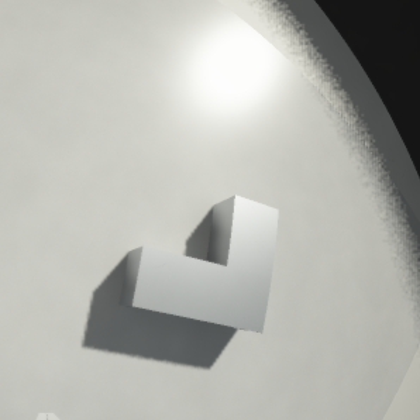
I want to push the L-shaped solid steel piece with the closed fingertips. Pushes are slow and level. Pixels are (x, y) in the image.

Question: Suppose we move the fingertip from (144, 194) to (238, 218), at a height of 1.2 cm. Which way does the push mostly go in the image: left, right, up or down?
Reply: right

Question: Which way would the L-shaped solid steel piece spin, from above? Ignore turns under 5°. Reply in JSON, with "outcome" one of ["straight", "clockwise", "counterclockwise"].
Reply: {"outcome": "clockwise"}
